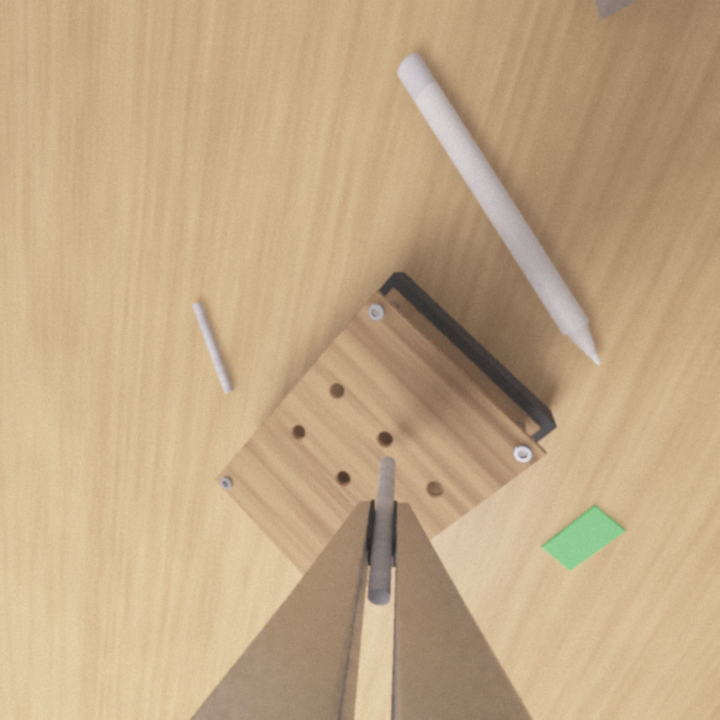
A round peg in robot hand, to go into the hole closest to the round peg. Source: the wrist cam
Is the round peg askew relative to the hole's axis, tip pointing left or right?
Left
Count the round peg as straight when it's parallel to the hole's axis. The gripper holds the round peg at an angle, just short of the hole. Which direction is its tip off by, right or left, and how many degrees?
Left, 13 degrees
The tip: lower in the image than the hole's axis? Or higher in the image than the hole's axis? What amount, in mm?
Lower, 3.8 mm
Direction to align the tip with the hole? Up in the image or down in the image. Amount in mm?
Up, 3.8 mm
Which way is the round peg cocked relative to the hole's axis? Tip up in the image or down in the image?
Up
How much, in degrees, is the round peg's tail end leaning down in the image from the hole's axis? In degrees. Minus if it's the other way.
9
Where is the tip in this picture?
[387, 462]
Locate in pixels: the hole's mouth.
[385, 439]
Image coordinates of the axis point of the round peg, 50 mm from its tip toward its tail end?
[379, 587]
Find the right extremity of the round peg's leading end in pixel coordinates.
[395, 462]
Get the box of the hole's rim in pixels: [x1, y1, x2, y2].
[377, 431, 392, 446]
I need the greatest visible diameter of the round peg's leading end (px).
15 px
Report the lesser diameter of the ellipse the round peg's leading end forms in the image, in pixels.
13 px
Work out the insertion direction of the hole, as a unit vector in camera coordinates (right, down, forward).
[0.33, -0.21, 0.92]
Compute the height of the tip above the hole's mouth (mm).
10.9 mm
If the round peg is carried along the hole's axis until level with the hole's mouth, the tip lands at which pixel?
[395, 449]
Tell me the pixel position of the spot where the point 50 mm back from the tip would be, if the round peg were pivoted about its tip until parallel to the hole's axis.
[333, 555]
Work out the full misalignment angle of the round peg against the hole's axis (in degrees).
16°
